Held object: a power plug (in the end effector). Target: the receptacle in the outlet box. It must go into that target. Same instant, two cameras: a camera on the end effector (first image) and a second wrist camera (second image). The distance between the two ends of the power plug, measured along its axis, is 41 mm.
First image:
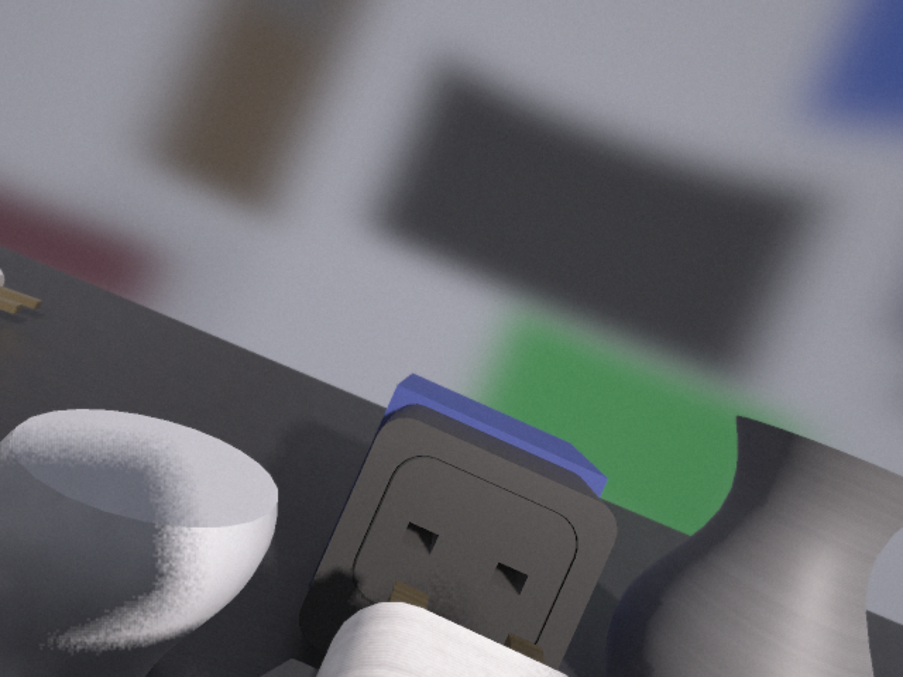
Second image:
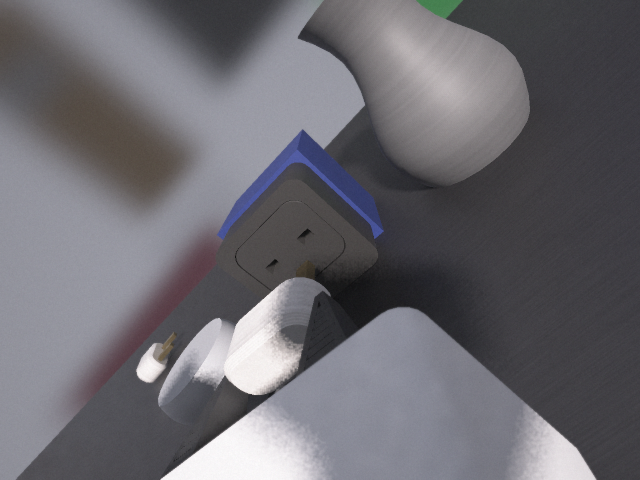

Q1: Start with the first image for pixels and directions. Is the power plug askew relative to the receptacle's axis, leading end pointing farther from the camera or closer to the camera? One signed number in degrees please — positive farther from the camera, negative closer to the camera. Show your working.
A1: Leading end at (464, 622)
10 mm back along its center line: (463, 656)
If it were straight, that would be at (465, 655)
The difference has a component of 1.1 px farther from the camera
At about 6.22 px/mm, that's 1.1 / 6.22 = 0.2 mm
Its rear end leans asin(0.2 / 10) = 1° that way, so its leading end points closer to the camera
So: -1

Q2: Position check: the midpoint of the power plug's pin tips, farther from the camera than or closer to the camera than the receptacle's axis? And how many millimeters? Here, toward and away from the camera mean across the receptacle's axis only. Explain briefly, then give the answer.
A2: The first image: leading end at (464, 622), receptacle at (464, 558)
The second image: leading end at (287, 283), receptacle at (289, 252)
Let g be the gap along the axis, d the offset away from the first image's camera, and s the offset to the right in the first image
s ≈ -0.3 mm
In the first image it looks 10.5 mm out along the axis: 0.39 g + 0.92 d = 10.5
In the second image it looks 12.5 mm out along the axis: 0.5 g + 0.12 d - 0.86 s = 12.5
Solving: g = 24.2 mm, d = 1.2 mm
So: 1.2 mm farther
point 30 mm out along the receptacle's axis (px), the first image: (466, 633)
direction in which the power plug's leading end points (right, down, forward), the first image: [0.05, -0.02, 1.00]
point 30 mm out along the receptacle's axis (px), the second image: (283, 290)
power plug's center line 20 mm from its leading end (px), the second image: (282, 316)
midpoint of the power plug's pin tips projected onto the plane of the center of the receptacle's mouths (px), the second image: (291, 253)
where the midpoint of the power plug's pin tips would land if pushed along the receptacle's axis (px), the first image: (463, 564)
